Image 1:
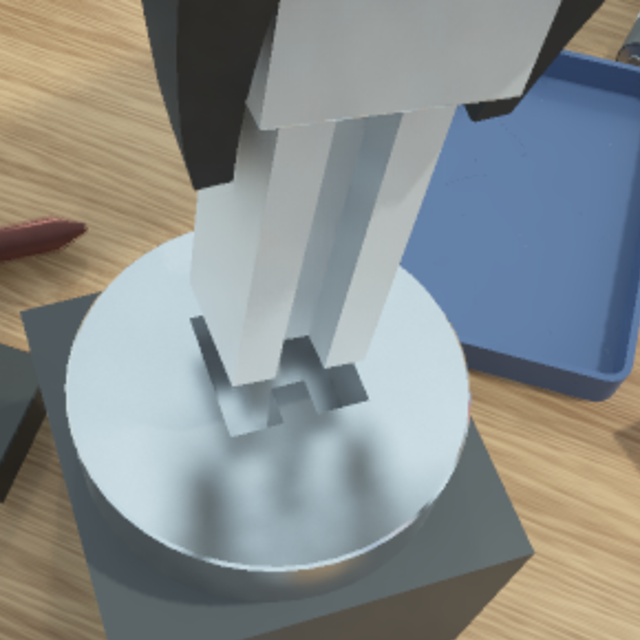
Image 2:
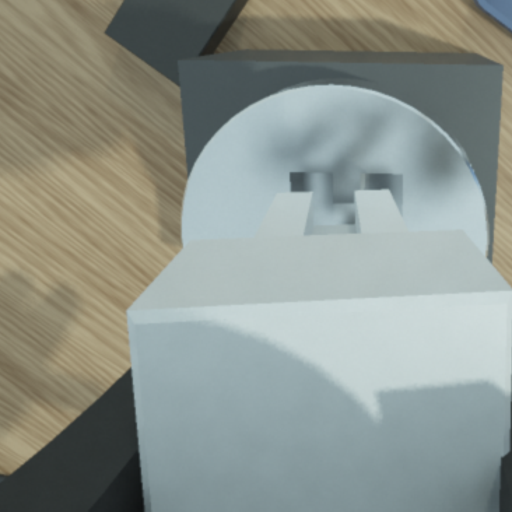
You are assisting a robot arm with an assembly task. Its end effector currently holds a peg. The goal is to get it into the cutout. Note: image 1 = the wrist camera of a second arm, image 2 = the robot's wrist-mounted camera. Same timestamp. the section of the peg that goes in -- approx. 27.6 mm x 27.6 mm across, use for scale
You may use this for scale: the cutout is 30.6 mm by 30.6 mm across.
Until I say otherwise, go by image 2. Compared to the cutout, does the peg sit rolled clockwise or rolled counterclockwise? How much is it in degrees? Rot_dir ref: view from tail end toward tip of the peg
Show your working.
Across its tip, its midline runs from (283, 246) to (385, 241)
Matched to the cutout, that would run from (283, 245) to (385, 242)
So it's rolled about 1° counterclockwise
=> counterclockwise, 1°
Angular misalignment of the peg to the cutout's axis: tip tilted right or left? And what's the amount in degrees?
left, 5°
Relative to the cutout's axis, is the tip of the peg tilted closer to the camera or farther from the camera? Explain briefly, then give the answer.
If it were straight, the peg would be seen about 23° from end-on
It's seen about 16° from end-on
Its tail end leans 23 - 16 = 7° closer to the camera, so its tip points farther from the camera
=> farther
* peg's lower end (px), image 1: (274, 323)
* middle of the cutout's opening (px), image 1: (277, 358)
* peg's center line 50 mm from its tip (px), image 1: (324, 99)
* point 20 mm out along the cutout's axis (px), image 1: (284, 301)
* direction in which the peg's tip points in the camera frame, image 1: [-0.10, 0.49, 0.87]
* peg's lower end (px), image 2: (335, 243)
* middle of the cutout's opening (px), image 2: (346, 226)
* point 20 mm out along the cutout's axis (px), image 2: (338, 254)
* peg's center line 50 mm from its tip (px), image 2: (334, 326)
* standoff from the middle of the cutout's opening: 13.3 mm
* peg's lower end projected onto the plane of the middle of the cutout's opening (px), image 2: (341, 226)
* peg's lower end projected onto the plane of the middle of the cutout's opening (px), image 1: (270, 359)
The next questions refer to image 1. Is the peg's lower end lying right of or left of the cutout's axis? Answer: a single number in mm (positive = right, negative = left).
-1.5
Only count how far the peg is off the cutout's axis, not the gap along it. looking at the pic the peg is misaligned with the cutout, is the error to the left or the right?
to the left
